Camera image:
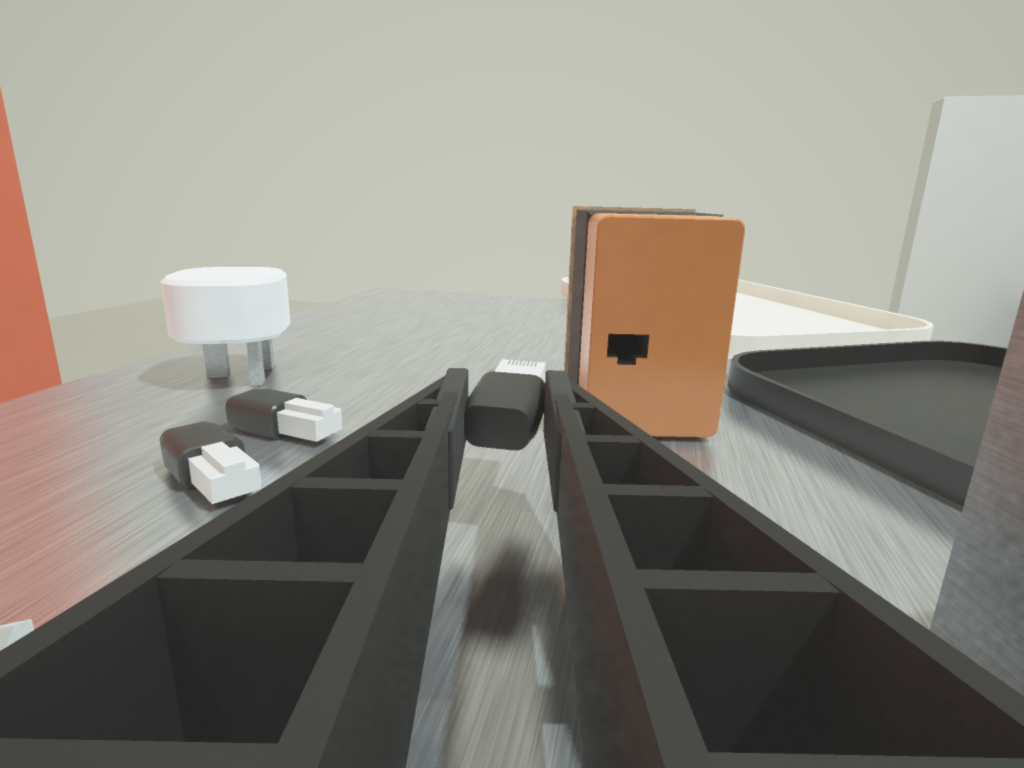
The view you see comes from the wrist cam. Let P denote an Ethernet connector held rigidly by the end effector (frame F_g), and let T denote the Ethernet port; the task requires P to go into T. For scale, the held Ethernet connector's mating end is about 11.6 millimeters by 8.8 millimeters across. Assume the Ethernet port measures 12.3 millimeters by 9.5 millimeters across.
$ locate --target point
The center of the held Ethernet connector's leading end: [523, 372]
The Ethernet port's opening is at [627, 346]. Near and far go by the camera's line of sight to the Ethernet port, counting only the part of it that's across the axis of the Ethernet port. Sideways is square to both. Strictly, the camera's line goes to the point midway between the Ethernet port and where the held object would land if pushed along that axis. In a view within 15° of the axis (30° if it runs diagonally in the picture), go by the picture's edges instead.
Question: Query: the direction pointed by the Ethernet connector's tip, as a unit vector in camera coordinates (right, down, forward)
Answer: [0.19, -0.36, 0.91]

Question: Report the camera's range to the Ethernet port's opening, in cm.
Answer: 18.4 cm

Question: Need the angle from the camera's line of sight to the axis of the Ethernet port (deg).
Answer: 17

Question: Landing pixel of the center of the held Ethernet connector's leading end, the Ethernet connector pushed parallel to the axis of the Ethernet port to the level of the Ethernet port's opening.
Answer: [522, 351]

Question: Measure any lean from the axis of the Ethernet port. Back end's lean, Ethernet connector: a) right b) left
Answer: b

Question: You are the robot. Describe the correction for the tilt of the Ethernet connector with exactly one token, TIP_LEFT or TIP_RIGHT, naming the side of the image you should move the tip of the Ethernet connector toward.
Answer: TIP_LEFT

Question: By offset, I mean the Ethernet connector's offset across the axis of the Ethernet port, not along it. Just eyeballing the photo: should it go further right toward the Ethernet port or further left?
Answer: It should go further right.

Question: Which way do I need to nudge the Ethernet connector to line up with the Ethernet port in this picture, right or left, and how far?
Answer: Right, 29.8 mm
